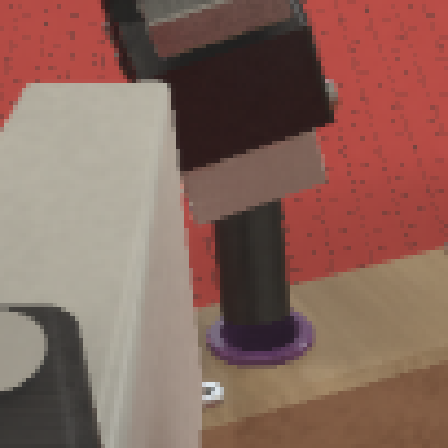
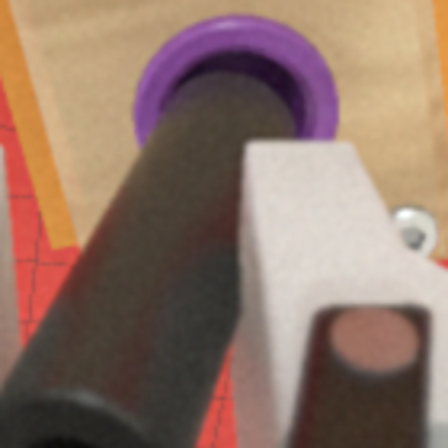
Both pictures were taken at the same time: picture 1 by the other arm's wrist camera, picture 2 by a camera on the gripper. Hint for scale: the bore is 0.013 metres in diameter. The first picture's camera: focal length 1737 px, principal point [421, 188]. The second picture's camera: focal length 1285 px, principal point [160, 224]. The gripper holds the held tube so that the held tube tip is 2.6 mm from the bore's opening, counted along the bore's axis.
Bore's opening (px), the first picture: [260, 330]
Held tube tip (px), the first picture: [256, 315]
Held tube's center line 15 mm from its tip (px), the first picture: [249, 233]
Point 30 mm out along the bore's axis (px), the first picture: [253, 178]
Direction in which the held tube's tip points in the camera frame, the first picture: [0.07, 0.98, 0.19]
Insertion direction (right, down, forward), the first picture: [0.00, 0.90, 0.43]
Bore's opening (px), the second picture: [237, 120]
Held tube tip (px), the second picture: [228, 137]
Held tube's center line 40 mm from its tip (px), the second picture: [111, 392]
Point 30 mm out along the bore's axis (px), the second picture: [270, 294]
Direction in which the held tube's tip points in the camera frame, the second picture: [0.23, -0.46, 0.85]
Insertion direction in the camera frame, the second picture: [-0.03, -0.48, 0.87]
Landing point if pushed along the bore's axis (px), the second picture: [225, 125]
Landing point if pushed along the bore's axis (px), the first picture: [256, 328]
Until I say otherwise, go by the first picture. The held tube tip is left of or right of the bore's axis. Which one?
Left
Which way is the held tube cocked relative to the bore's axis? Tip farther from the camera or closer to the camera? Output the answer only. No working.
Closer
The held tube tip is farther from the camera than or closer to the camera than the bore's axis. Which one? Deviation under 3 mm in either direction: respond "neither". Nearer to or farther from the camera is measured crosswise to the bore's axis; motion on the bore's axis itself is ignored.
neither
